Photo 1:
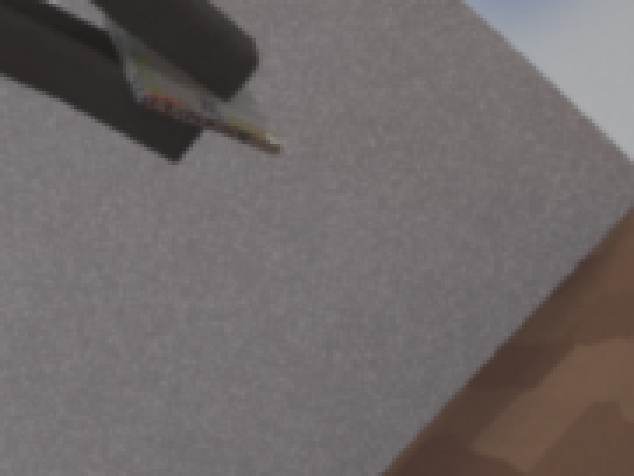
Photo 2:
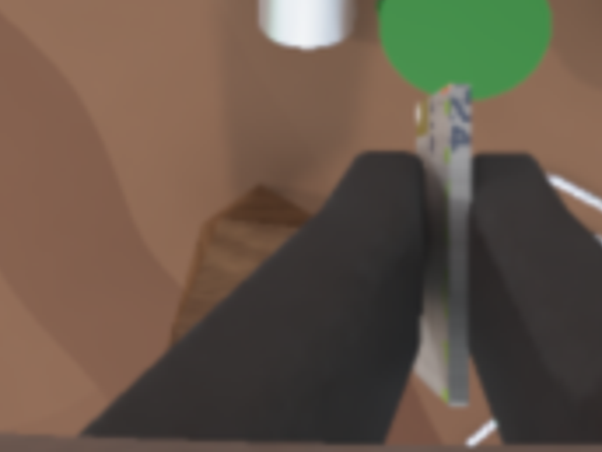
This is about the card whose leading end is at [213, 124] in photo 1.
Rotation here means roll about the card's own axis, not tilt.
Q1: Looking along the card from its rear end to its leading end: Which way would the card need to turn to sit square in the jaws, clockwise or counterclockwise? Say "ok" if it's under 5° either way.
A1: Counterclockwise
